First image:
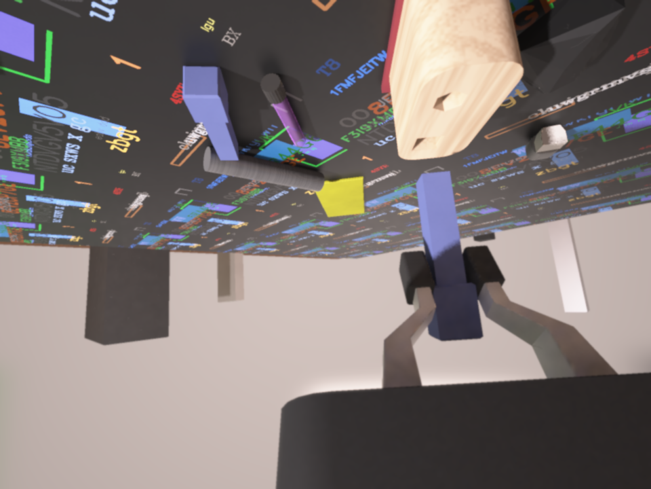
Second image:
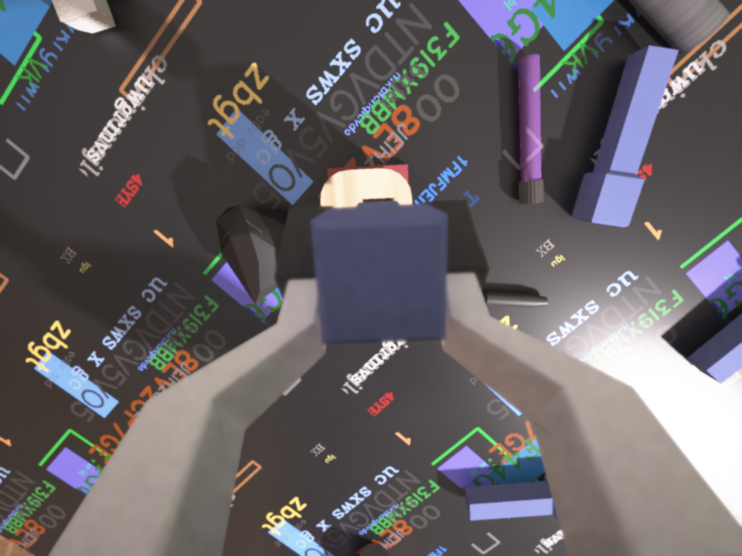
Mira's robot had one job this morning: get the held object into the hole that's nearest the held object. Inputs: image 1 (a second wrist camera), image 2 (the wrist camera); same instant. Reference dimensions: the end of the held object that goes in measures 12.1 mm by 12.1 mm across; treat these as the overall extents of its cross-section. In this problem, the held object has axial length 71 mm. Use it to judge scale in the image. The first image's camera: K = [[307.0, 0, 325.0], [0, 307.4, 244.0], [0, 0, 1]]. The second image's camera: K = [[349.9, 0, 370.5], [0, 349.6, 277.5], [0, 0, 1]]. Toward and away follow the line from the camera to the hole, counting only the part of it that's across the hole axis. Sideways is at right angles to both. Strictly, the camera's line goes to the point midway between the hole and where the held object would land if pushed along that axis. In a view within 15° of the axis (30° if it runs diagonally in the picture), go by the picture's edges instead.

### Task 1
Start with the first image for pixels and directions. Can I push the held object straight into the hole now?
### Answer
Yes. It's lined up and straight, so slide it straight in.
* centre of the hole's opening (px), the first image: (427, 143)
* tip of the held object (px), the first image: (432, 177)
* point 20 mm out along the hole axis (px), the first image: (432, 184)
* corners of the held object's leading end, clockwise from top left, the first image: (422, 173), (449, 171), (441, 181), (415, 183)
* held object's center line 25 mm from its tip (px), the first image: (439, 230)
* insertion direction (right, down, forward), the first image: [-0.07, -0.98, 0.17]
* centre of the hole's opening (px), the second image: (378, 215)
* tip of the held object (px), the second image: (378, 220)
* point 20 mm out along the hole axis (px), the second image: (378, 221)
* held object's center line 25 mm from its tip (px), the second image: (378, 231)
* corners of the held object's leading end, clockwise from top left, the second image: (358, 202), (396, 200), (397, 238), (360, 239)
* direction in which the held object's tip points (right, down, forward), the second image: [0.02, -0.27, 0.96]
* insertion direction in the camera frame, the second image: [0.02, -0.27, 0.96]
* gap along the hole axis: 16.8 mm
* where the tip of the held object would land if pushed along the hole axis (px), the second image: (378, 215)
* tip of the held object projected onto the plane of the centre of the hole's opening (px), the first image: (427, 143)
